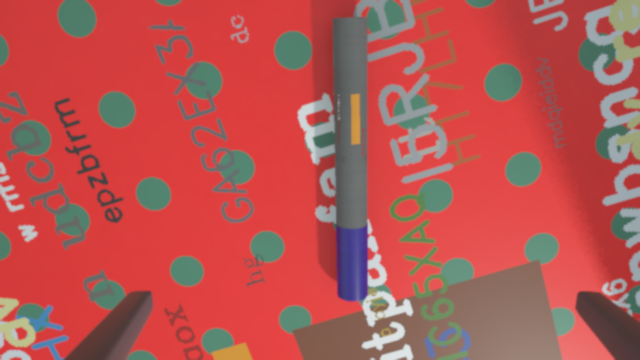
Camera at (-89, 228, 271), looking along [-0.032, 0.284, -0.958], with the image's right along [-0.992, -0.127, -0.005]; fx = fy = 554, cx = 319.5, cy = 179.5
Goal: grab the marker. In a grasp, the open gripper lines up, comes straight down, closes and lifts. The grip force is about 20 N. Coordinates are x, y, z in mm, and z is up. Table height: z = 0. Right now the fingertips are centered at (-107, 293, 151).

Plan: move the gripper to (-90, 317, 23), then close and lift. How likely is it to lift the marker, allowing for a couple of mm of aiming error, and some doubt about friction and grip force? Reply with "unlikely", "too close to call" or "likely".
unlikely

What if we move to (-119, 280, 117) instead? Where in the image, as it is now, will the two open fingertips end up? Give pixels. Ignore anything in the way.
(228, 209) and (575, 209)

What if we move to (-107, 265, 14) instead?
(241, 101) and (461, 101)

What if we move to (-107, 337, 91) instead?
(195, 327) and (472, 328)
